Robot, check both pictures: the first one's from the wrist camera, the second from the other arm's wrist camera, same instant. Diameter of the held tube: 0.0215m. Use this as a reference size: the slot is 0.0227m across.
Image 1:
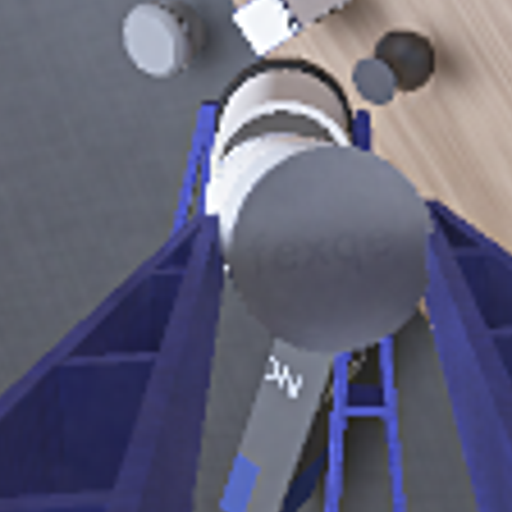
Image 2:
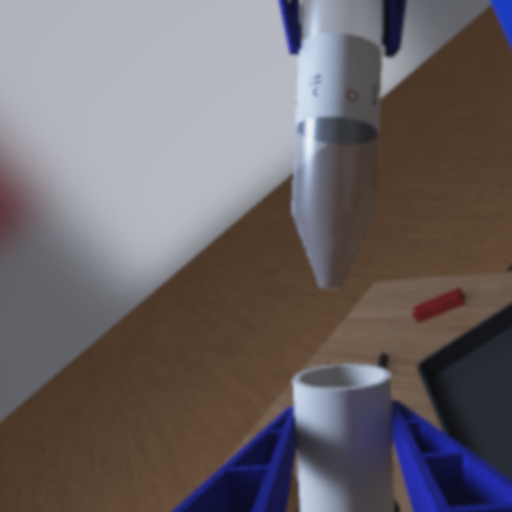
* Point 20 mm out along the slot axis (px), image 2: x=338, y=301
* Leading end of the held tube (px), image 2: x=330, y=288
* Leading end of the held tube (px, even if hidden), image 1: x=268, y=197
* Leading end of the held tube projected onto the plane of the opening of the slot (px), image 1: x=270, y=165

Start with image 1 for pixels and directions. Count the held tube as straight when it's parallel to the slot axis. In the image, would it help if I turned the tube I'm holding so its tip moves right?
Yes

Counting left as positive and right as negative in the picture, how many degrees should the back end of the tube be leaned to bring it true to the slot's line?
6°
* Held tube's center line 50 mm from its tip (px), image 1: x=301, y=223
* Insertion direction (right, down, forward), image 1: [-0.06, -0.12, 0.99]

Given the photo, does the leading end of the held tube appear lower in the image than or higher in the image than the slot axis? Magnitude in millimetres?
Higher, 1.4 mm

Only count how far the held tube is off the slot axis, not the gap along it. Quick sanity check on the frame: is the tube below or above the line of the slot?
Above
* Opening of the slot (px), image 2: x=342, y=376
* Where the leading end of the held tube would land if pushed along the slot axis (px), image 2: x=334, y=375
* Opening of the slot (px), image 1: x=282, y=173
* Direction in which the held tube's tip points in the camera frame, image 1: [-0.17, 0.05, 0.98]

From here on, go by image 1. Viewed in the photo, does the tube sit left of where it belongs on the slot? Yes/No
Yes

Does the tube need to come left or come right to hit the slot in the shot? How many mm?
Right, 2.0 mm
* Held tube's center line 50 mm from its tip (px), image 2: x=339, y=97

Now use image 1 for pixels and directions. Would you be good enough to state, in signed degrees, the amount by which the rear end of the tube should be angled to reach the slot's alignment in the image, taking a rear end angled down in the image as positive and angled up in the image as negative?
+10°

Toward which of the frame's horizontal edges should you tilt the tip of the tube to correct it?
Toward the top edge

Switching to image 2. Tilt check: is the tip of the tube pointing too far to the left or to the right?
left

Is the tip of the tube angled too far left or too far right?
Too far left
